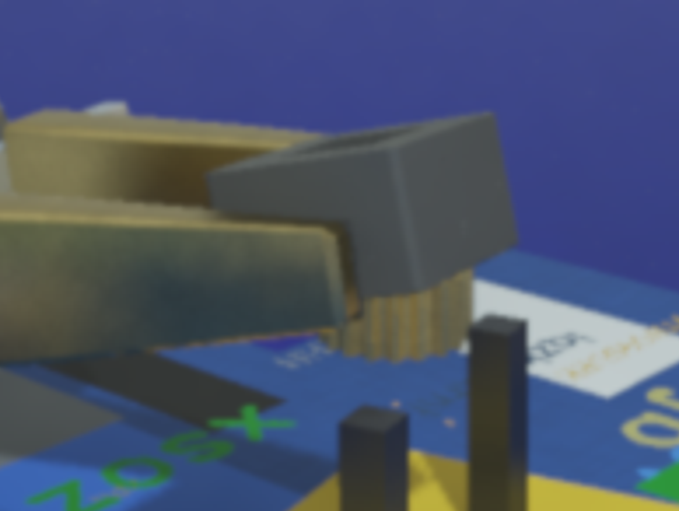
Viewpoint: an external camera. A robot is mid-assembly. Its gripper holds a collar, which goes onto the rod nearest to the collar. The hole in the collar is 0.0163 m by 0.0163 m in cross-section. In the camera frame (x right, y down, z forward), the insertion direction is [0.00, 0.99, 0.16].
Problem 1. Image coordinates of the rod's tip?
(373, 417)
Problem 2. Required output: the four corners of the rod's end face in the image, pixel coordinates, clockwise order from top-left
(337, 422), (363, 403), (408, 412), (384, 432)
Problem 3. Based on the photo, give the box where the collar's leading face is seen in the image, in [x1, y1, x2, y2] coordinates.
[226, 242, 523, 313]
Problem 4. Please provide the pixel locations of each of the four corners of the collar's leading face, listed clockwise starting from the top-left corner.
(226, 313), (340, 262), (523, 242), (422, 294)
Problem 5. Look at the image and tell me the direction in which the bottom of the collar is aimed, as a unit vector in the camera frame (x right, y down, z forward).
[0.19, 0.98, -0.02]
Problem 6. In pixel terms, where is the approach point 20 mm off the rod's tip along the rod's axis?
(372, 288)
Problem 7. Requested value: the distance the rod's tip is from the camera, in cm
30.0 cm
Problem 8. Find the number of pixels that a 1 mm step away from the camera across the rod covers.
2.7
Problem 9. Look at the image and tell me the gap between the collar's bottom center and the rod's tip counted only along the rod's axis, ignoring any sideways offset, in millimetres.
21.6 mm
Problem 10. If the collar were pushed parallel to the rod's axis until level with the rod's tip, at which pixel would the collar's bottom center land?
(379, 416)
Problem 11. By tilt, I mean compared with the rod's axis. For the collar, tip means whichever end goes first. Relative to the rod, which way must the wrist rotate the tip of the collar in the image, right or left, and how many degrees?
Left, 10 degrees
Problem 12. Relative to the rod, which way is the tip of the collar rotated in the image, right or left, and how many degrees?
Right, 10 degrees
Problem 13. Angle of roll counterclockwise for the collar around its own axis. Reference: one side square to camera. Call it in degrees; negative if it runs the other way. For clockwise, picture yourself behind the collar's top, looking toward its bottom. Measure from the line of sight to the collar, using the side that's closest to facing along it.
-31
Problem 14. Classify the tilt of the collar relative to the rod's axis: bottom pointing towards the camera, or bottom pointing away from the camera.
towards
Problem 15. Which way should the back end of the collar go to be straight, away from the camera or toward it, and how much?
Toward the camera, 10 degrees.
